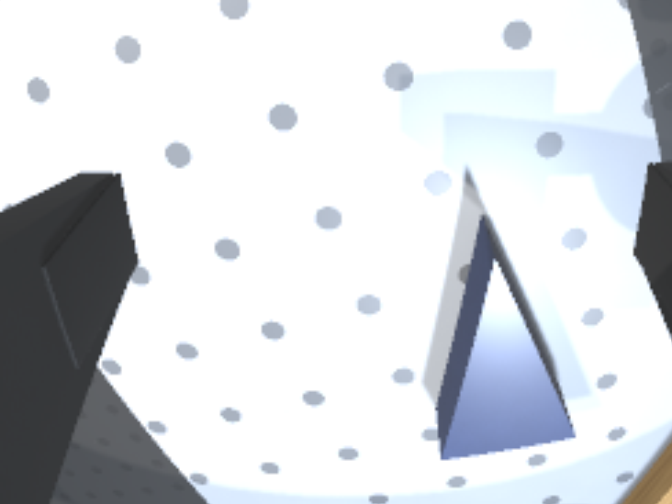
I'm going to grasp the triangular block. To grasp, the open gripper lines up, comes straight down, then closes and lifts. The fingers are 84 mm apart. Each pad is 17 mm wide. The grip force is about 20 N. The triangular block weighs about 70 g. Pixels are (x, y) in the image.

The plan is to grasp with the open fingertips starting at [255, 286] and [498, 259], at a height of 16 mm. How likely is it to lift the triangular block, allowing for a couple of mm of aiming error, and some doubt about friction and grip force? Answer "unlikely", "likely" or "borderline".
unlikely
